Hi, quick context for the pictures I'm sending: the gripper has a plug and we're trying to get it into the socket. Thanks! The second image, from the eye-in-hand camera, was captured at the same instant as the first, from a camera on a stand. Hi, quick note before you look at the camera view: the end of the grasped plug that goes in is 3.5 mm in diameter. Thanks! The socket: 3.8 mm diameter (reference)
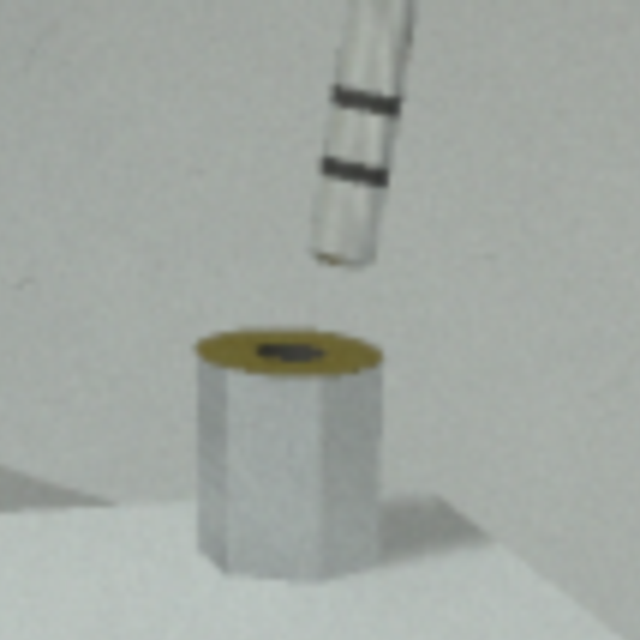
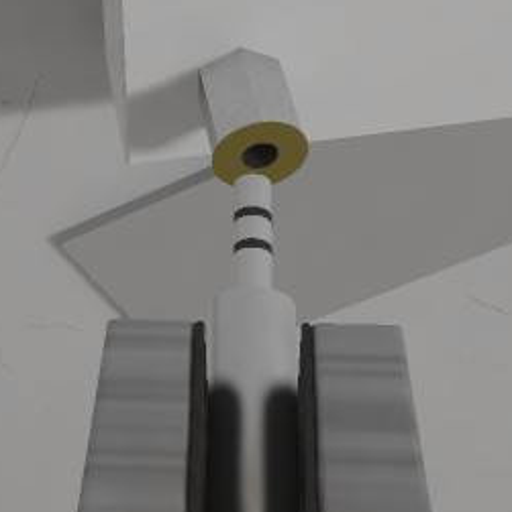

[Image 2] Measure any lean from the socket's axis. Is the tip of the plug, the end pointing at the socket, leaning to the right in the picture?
Yes
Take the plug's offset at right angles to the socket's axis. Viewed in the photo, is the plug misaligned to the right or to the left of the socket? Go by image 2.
Left
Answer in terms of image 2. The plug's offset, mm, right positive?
-1.3 mm
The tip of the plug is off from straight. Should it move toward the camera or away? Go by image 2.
away
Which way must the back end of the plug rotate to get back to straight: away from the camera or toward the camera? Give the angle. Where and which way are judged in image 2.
Toward the camera, 3°
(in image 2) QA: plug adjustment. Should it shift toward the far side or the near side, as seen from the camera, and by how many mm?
Far side, 2.6 mm
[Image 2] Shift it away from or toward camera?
Away
